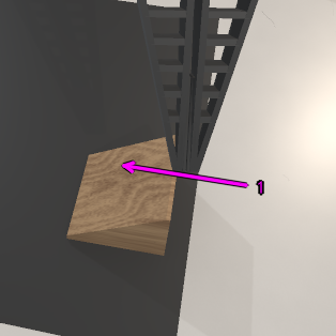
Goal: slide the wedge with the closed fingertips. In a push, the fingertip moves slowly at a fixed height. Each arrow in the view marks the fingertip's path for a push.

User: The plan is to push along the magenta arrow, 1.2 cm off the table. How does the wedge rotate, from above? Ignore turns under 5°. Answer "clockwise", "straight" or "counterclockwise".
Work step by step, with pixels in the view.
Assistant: The push goes from [246, 185] to [124, 165].
In the view, it goes mostly left.
The center of mass is at [137, 193].
The push's line passes above the center of mass.
Pushing left, above the center of mass, turns it counterclockwise.
Answer: counterclockwise
